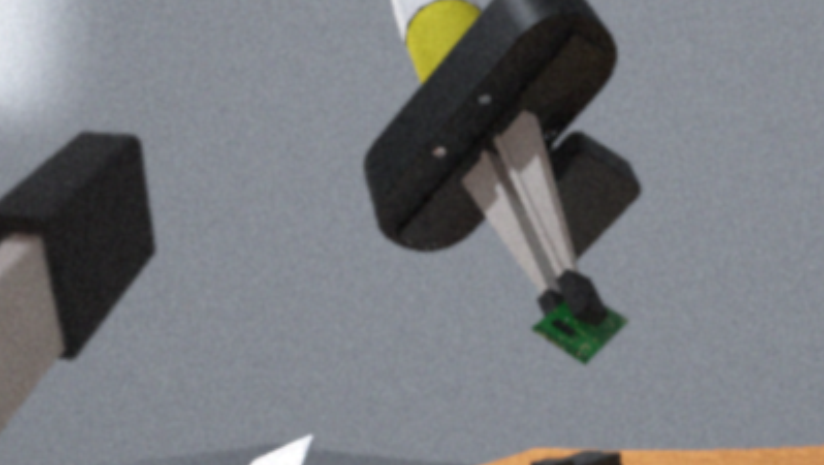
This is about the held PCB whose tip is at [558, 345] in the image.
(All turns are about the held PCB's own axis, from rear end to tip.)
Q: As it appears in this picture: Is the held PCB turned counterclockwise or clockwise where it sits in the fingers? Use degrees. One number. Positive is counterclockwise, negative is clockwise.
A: 13
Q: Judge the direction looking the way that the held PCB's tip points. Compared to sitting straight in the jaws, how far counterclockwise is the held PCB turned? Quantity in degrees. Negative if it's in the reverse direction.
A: -13
